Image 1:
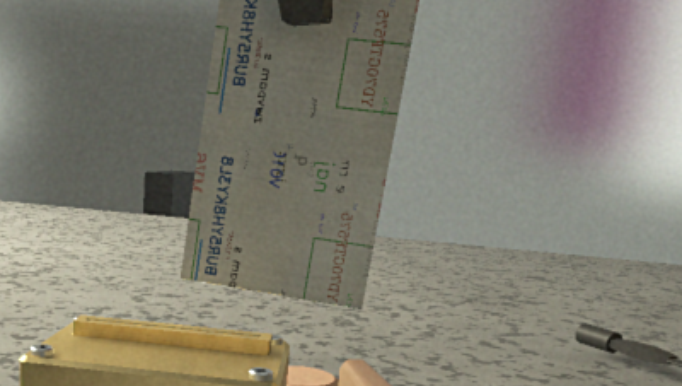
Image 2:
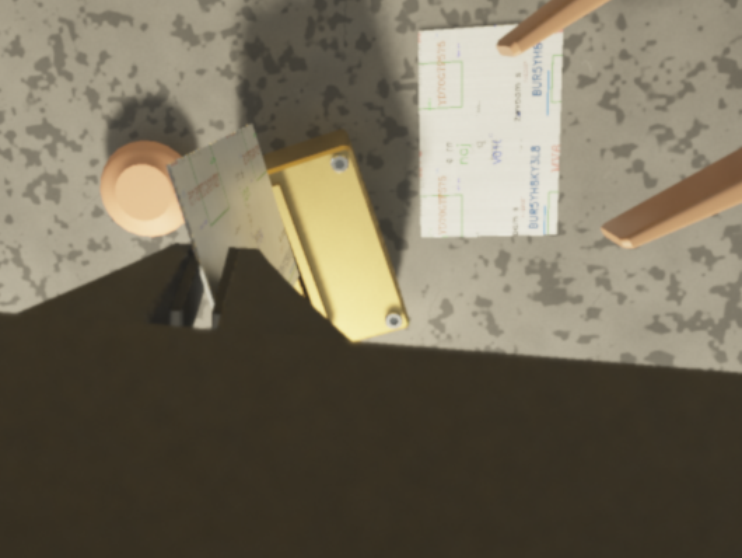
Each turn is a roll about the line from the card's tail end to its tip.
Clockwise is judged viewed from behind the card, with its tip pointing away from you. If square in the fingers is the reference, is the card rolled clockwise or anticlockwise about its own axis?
Anticlockwise
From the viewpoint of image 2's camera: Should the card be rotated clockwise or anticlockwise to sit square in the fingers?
Clockwise
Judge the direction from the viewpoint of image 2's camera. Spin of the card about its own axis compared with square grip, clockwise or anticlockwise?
Anticlockwise
